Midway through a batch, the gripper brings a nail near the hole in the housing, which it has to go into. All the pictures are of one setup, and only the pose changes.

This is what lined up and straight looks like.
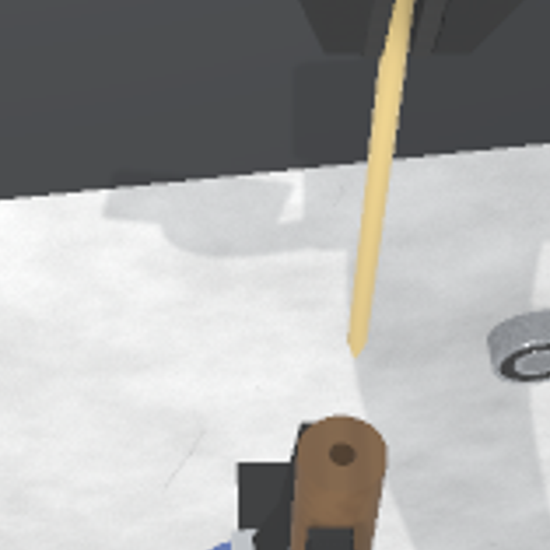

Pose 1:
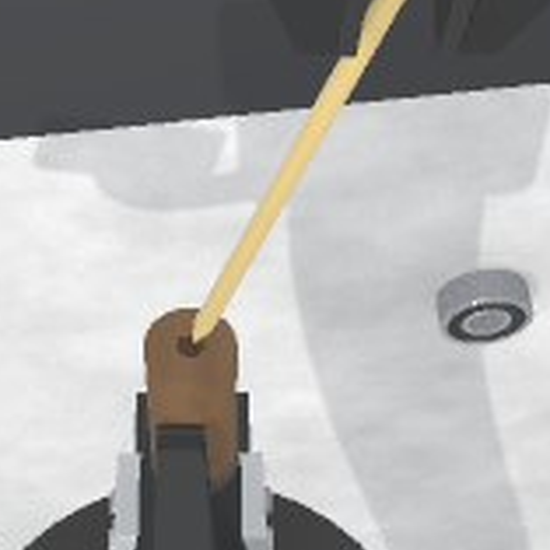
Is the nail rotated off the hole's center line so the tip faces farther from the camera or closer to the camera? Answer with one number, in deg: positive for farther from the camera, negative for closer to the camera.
1
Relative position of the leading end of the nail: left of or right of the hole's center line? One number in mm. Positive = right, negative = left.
0.5
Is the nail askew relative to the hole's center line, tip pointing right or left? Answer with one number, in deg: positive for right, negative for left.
-19
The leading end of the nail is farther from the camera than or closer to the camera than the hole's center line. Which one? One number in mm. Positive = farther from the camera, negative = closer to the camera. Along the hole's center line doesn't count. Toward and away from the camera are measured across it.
-6.9
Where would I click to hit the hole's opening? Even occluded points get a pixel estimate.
(190, 345)
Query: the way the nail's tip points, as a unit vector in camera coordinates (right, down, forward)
[-0.34, 0.52, 0.78]

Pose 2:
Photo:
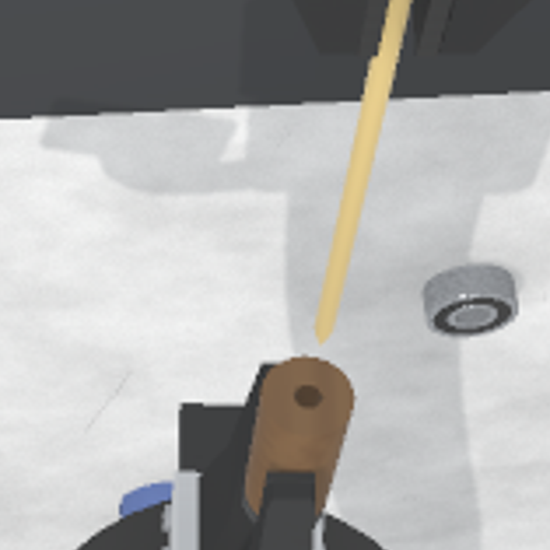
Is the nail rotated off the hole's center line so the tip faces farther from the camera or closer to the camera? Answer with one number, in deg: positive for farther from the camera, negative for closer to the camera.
0
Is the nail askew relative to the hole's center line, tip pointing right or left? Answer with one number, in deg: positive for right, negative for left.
0
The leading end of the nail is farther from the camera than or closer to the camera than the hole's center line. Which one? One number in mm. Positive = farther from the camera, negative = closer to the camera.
-0.1
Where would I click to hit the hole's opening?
(308, 395)
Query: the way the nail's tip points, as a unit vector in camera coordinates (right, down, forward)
[-0.08, 0.53, 0.84]

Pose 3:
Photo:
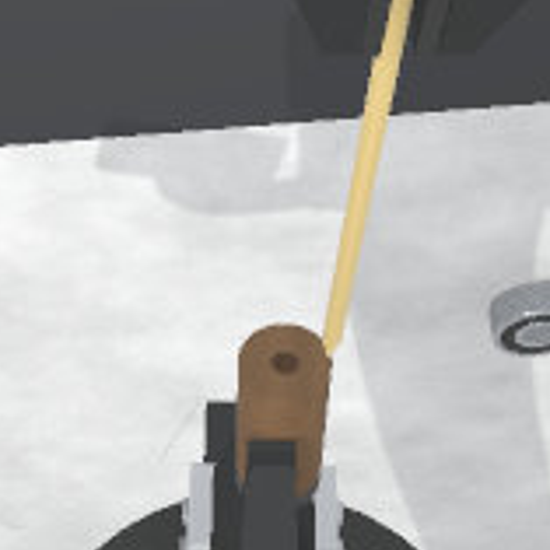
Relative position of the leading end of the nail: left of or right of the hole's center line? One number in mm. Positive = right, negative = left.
5.1
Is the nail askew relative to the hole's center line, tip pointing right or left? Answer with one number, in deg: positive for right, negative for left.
-3
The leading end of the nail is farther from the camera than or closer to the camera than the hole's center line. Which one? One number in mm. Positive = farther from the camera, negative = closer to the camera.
-4.8
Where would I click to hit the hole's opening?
(285, 361)
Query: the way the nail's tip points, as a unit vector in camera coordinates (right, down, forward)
[-0.07, 0.56, 0.83]

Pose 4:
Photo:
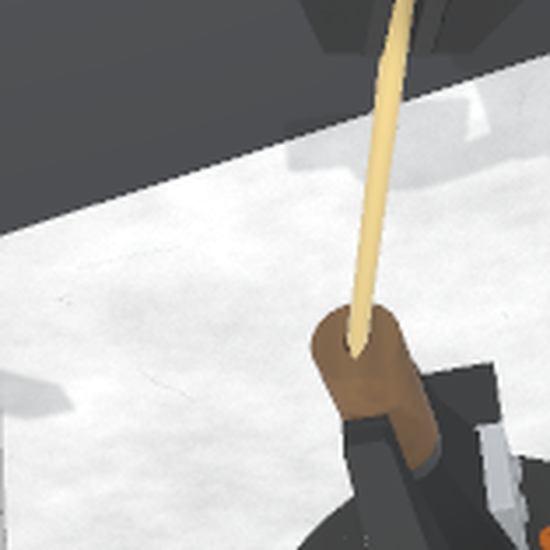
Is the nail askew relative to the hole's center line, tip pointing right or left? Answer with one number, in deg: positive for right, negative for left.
-17
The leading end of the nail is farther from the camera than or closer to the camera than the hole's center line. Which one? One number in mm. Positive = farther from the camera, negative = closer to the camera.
-9.2
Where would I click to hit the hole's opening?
(355, 340)
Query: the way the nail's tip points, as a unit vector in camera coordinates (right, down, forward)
[-0.02, 0.56, 0.83]

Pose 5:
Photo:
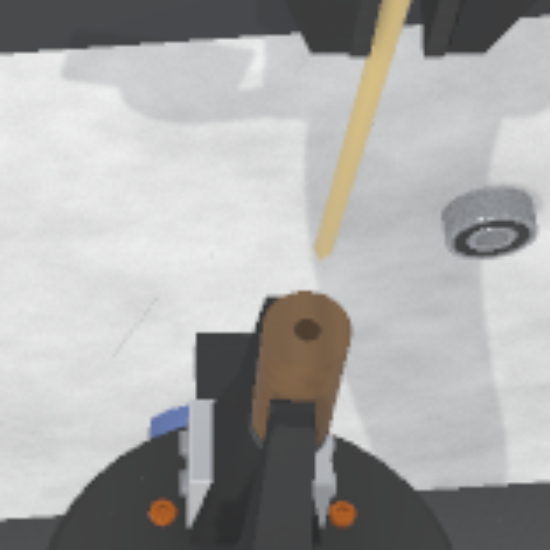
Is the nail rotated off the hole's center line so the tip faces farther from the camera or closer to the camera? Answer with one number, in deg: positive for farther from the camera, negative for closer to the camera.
10
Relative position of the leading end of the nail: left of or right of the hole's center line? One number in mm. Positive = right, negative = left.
0.0
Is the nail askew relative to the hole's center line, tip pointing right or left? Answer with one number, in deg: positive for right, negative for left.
-2
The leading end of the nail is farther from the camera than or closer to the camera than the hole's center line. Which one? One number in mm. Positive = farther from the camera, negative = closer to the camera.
-0.1
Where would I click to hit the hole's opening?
(307, 328)
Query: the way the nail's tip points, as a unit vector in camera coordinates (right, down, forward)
[-0.07, 0.31, 0.95]

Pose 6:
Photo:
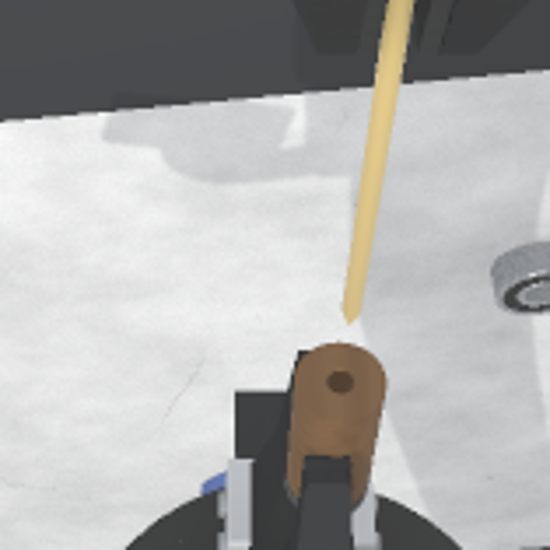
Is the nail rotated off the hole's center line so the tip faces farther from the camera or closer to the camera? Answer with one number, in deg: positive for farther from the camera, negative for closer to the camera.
3
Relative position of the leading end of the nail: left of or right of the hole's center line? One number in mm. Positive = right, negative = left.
0.1
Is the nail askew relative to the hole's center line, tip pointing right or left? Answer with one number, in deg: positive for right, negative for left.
-1
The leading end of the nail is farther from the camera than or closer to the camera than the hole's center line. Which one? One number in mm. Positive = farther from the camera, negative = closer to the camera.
0.0
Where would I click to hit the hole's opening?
(340, 381)
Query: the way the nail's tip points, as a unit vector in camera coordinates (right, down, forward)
[-0.02, 0.48, 0.88]
